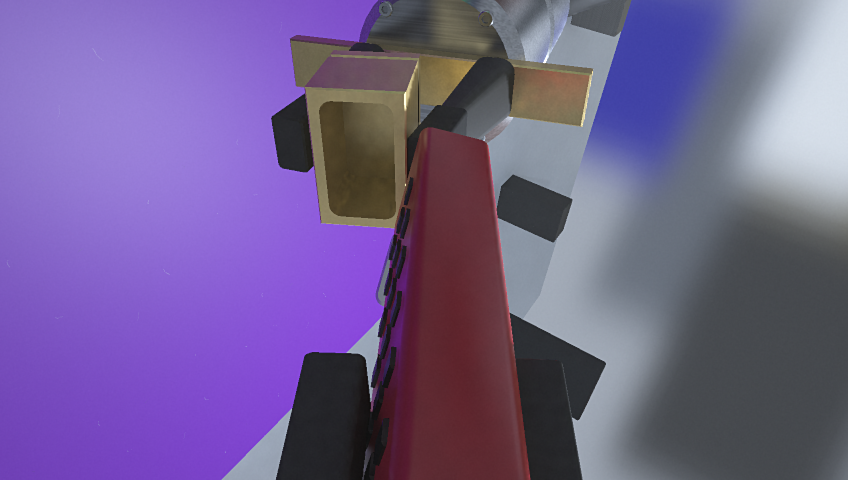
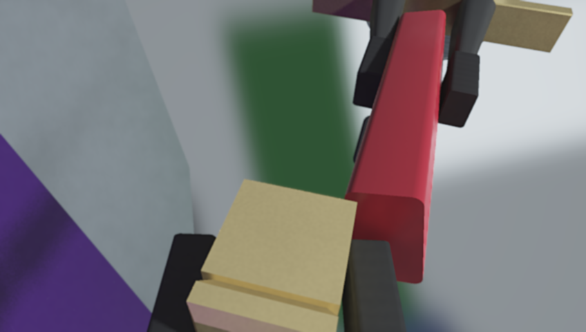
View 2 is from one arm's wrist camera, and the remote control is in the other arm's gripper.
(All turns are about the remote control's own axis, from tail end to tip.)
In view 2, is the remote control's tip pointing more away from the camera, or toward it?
Toward
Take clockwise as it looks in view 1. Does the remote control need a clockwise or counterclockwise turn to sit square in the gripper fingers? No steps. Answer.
Counterclockwise
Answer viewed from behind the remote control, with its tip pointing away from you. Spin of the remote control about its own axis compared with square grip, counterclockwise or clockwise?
Clockwise
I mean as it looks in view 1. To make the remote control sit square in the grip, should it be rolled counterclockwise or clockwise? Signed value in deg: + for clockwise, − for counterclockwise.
-14
